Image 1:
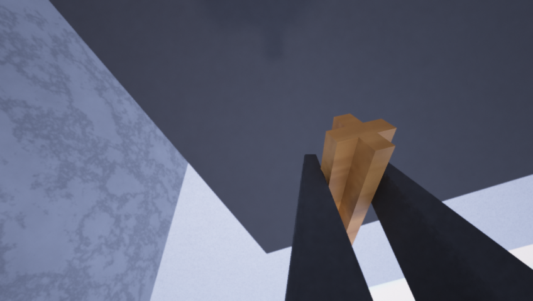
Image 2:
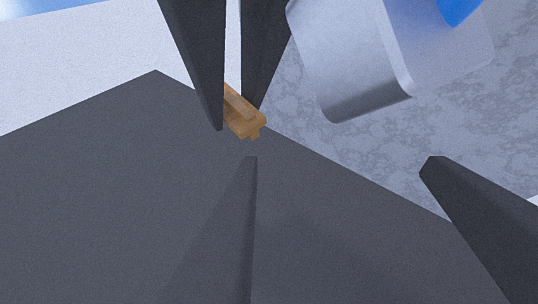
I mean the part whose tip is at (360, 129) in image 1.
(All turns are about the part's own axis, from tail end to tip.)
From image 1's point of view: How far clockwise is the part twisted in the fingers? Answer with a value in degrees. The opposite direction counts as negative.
-16
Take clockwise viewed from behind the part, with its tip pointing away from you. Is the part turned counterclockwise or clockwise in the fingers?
Clockwise
